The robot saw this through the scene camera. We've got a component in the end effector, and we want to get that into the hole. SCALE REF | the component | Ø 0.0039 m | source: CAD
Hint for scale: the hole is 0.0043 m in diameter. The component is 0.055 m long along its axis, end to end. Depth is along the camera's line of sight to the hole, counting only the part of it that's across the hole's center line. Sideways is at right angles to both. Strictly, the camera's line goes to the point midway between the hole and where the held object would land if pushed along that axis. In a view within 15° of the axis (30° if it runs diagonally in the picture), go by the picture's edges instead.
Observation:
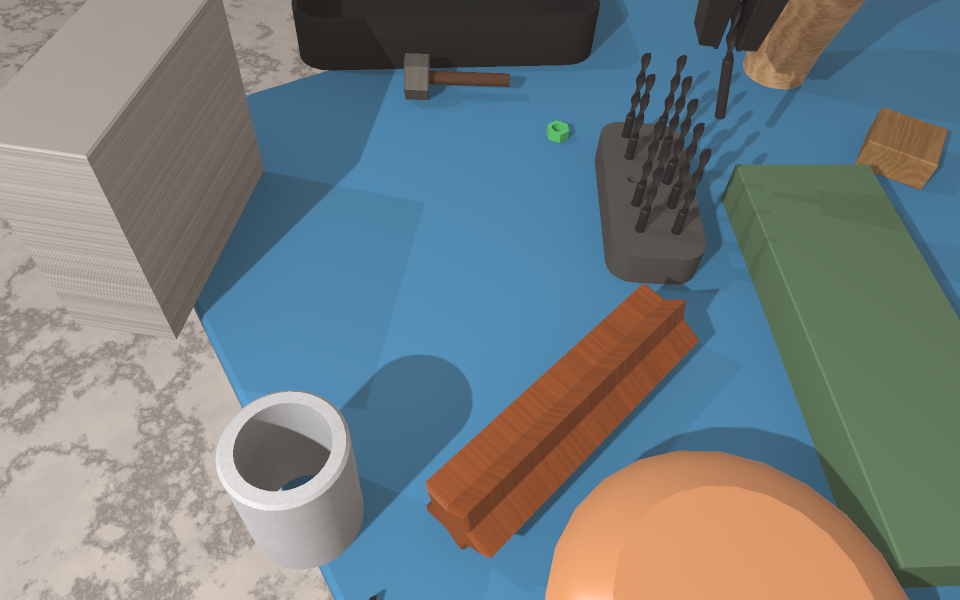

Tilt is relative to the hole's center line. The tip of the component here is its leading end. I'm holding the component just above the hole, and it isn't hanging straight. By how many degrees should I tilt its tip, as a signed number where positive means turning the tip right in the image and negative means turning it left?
-10°
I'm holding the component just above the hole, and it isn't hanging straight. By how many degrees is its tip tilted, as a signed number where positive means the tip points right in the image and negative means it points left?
10°
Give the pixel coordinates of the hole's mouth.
(632, 179)
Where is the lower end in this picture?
(719, 117)
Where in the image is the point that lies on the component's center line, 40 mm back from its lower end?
(734, 19)
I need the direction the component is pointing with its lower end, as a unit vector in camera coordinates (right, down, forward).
[0.13, 0.64, 0.76]
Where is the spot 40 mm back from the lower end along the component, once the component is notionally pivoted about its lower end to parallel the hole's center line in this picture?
(756, 20)
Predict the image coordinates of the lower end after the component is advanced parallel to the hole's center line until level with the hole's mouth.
(691, 190)
